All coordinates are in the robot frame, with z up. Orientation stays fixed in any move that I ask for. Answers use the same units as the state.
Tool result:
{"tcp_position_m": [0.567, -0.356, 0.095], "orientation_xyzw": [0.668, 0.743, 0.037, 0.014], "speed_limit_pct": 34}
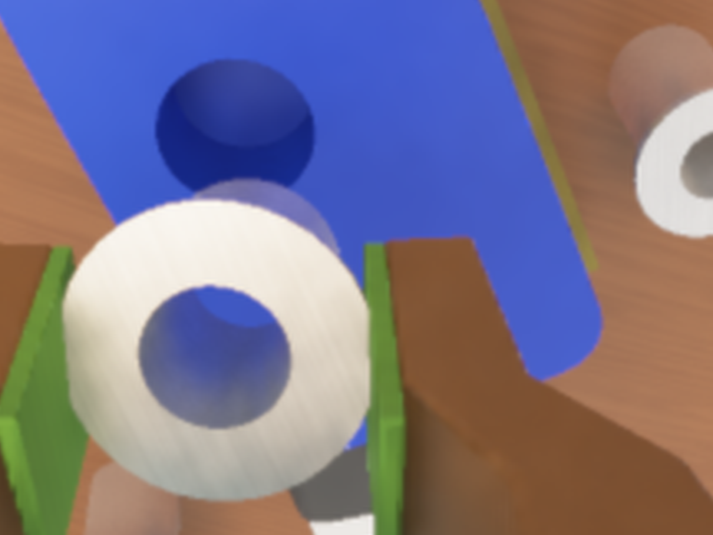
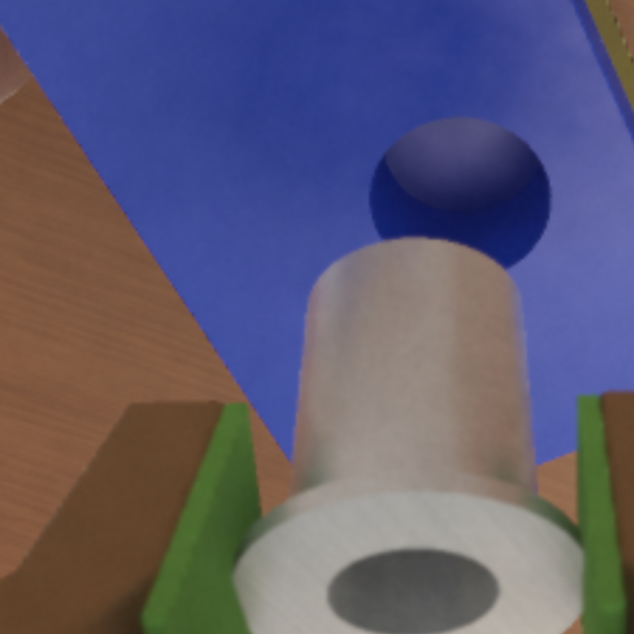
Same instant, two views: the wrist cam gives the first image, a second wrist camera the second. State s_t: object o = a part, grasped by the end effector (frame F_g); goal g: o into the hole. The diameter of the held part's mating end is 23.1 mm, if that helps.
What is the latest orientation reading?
[0.668, 0.743, 0.037, 0.014]
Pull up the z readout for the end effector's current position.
0.095 m
